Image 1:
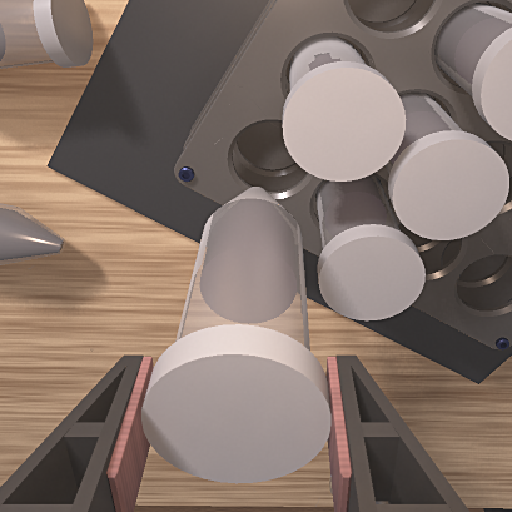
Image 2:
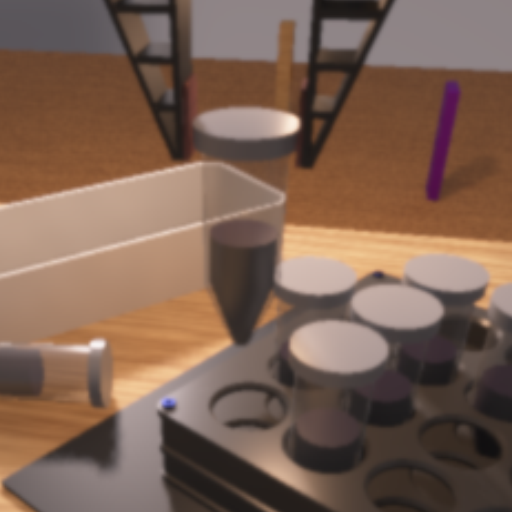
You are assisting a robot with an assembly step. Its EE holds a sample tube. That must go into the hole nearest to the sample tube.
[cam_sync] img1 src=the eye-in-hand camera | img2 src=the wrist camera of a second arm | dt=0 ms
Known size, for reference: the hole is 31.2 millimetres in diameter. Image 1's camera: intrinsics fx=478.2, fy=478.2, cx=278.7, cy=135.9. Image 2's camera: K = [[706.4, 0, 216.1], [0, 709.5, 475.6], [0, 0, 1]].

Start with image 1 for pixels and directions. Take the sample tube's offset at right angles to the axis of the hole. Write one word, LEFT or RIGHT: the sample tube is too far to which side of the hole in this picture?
LEFT
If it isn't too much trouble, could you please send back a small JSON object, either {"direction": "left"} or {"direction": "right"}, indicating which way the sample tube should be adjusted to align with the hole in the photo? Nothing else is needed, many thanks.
{"direction": "right"}
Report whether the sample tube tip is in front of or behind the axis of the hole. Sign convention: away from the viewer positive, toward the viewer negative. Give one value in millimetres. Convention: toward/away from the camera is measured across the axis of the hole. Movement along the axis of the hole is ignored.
-1.1
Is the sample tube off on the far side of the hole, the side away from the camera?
No
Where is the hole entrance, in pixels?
(272, 160)
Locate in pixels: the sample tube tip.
(256, 195)
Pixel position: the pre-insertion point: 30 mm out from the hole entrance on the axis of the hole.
(270, 201)
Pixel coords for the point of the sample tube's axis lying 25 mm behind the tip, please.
(252, 240)
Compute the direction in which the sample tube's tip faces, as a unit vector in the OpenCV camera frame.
[0.00, -0.40, 0.92]
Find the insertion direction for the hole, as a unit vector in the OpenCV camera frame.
[0.00, -0.40, 0.92]
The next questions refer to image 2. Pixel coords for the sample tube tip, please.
(240, 342)
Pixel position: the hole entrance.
(250, 405)
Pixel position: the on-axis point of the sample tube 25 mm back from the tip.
(242, 283)
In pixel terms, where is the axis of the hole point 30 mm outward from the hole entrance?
(252, 342)
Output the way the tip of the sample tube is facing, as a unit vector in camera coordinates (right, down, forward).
[0.00, 0.75, 0.66]
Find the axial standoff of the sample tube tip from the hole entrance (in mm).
28.5
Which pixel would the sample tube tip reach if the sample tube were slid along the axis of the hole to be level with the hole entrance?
(238, 402)
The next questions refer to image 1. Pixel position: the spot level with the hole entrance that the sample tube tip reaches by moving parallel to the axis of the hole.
(259, 157)
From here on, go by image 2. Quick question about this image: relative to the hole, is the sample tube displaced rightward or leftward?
It's displaced leftward.
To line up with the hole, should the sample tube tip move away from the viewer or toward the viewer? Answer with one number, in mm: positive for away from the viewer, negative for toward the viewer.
-1.9
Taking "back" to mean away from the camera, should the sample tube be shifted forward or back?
forward
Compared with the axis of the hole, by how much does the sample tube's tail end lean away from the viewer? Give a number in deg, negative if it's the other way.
0
